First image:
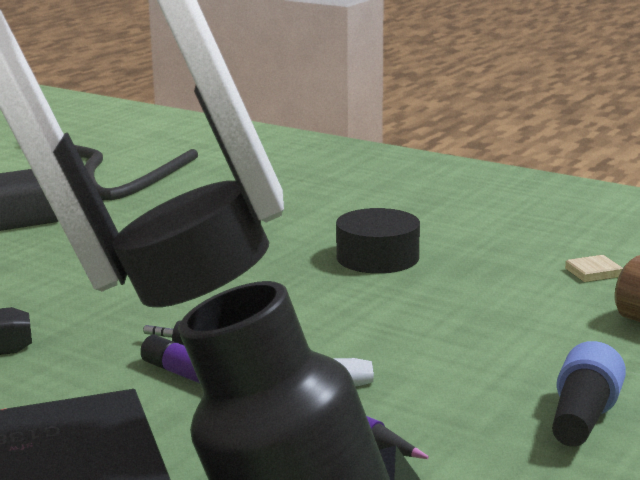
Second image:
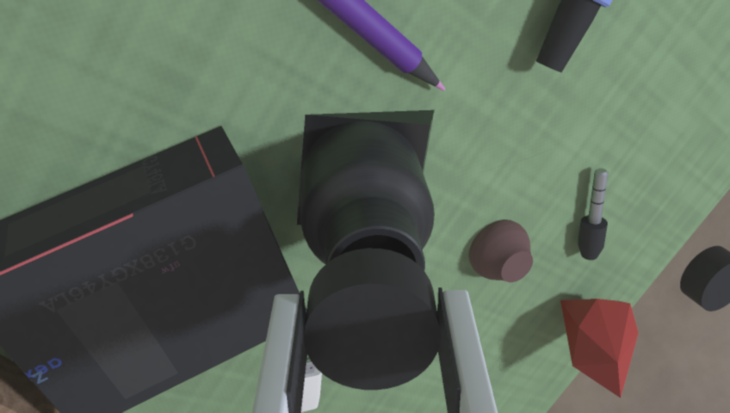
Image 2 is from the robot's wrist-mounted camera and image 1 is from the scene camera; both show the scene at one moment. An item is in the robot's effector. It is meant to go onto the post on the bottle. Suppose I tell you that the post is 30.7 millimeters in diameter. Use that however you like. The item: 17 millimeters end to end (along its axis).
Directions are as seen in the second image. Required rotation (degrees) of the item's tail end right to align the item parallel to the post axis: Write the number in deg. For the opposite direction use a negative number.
+4
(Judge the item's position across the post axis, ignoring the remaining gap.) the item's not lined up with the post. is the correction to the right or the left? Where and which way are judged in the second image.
to the right
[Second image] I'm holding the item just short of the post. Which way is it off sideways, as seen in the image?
Left.
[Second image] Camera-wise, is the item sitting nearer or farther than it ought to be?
farther
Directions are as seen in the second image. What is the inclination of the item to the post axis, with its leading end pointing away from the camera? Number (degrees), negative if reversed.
0
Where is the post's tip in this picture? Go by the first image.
x=231, y=307
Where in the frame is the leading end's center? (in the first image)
x=205, y=271
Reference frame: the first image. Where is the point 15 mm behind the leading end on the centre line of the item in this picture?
x=180, y=220
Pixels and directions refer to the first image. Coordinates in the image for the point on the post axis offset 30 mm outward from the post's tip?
x=190, y=205
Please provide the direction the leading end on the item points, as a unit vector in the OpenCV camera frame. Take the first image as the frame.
[0.39, 0.87, 0.31]
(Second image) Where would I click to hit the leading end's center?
x=371, y=301
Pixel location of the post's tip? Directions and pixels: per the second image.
x=376, y=270
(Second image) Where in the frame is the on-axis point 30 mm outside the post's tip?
x=386, y=333
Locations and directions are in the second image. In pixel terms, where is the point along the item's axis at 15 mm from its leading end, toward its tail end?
x=372, y=334
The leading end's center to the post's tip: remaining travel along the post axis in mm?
12.6 mm
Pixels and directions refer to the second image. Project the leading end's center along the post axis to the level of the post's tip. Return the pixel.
x=367, y=276
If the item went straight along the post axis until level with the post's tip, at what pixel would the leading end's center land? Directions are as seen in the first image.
x=222, y=313
